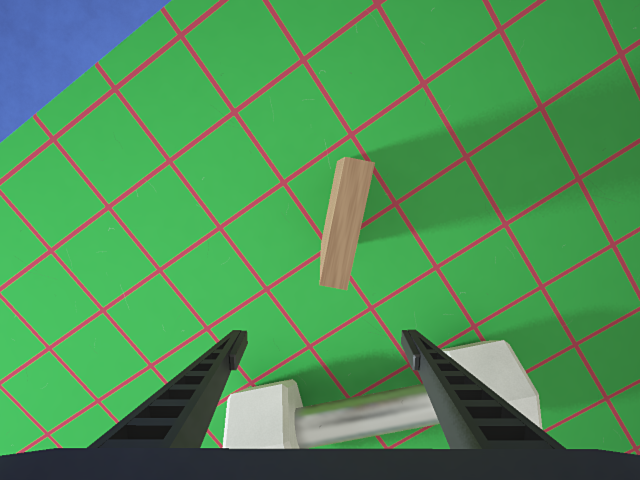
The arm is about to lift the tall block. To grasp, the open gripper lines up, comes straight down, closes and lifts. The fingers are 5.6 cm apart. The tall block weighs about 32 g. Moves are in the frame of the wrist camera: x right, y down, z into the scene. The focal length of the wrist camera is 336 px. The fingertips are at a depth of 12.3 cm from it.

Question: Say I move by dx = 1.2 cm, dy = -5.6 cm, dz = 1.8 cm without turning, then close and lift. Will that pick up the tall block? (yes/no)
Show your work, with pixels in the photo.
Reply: Open fingertips: (286, 192) and (419, 191)
Their height above the table: 7.6 cm
Way in: clear.
The fingers overlap it by 0.4 cm from their tips.
Width at the pads: 1.2 cm
Once gripped, the pads press on it about 10° from head-on.
Weight: about 32 g
Center of mass: (341, 213), 1.4 cm horizontally from the middle of where it's gripped
The pads can hold that.
Answer: yes

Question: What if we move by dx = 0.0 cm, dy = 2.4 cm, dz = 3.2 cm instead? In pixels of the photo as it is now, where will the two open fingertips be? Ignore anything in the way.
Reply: (262, 367) and (384, 367)

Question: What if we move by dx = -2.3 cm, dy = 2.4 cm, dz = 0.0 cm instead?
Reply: (185, 402) and (337, 402)

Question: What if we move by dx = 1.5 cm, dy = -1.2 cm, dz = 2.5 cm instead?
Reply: (294, 293) and (421, 293)

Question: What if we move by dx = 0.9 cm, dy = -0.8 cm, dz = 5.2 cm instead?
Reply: (286, 292) and (394, 292)

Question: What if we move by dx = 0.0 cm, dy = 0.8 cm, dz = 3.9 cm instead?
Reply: (265, 330) and (381, 330)

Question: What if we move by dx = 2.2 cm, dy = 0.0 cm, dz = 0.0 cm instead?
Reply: (306, 336) and (460, 336)

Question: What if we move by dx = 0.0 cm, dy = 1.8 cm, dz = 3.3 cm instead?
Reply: (263, 354) and (384, 354)
